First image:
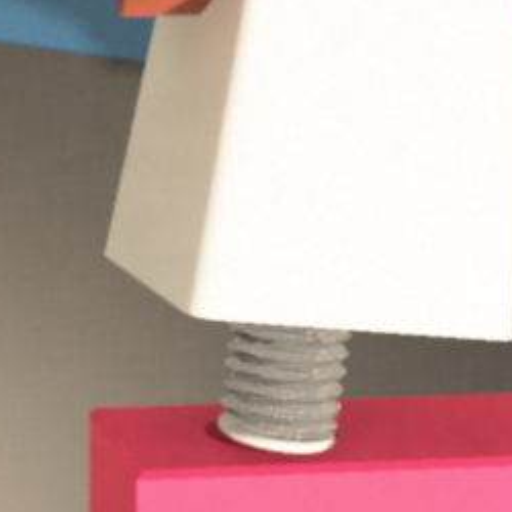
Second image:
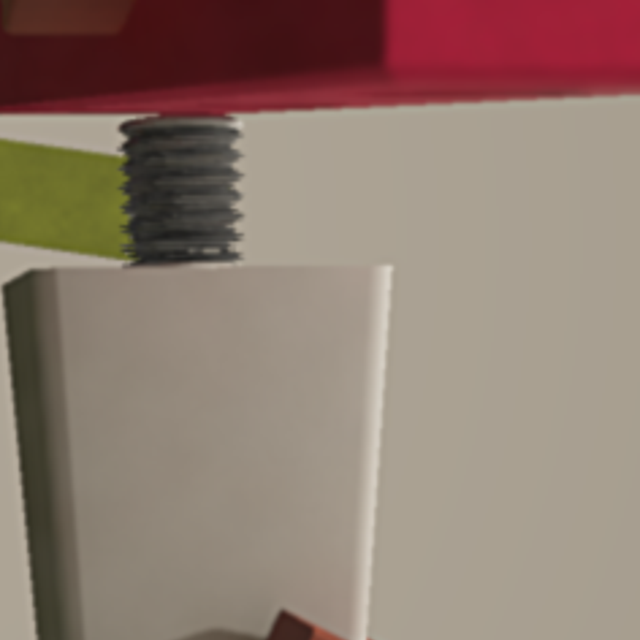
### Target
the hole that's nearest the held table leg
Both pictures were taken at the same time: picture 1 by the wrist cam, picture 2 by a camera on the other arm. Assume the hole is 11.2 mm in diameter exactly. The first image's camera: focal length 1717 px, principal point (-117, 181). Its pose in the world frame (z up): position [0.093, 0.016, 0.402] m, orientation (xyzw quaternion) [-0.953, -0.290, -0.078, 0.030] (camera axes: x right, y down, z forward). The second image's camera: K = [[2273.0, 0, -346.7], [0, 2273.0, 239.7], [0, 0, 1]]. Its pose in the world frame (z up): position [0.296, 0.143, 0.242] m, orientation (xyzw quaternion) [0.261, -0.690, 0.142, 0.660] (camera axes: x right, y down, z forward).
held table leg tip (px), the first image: (275, 436)
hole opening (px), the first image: (270, 431)
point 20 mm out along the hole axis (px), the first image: (274, 202)
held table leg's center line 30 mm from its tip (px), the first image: (323, 80)
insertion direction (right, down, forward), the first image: [0.02, 0.99, 0.14]
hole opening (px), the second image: (137, 113)
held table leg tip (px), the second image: (179, 121)
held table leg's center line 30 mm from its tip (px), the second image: (187, 501)
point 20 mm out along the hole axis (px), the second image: (135, 365)
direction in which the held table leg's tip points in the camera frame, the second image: [0.00, -1.00, 0.07]
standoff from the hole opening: 0.001 m
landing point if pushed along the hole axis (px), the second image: (179, 113)
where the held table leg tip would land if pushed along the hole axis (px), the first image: (275, 443)
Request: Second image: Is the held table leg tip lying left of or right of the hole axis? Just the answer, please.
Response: right
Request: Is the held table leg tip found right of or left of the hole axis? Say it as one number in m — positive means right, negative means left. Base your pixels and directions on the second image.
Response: 0.003
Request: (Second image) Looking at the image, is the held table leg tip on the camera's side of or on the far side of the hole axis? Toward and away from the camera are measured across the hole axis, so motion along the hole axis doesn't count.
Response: far side
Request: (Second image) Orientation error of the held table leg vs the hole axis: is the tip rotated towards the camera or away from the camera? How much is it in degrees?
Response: away, 6 degrees
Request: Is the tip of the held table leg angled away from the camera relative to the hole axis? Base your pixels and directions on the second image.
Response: yes
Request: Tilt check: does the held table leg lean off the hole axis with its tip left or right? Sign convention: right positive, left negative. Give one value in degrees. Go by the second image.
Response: -2
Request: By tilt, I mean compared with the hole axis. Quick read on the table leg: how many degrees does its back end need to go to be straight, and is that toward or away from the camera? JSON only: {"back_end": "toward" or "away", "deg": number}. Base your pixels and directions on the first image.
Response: {"back_end": "toward", "deg": 2}
